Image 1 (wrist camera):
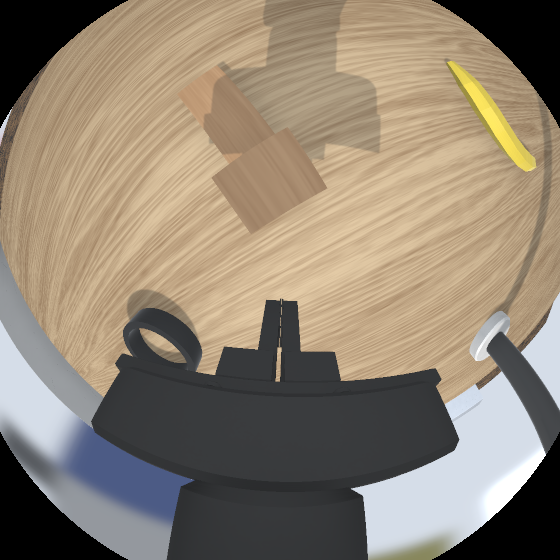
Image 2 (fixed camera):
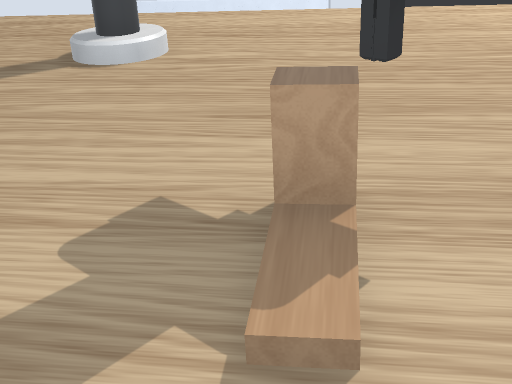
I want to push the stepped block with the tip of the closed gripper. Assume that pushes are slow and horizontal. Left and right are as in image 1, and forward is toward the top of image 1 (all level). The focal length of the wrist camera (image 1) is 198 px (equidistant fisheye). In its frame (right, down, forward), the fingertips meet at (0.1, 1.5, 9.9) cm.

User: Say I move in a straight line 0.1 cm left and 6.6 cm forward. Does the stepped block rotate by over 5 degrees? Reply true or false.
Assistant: true

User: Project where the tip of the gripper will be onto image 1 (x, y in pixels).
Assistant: (279, 166)

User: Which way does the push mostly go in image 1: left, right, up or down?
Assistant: up

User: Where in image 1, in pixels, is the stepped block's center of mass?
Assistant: (254, 154)
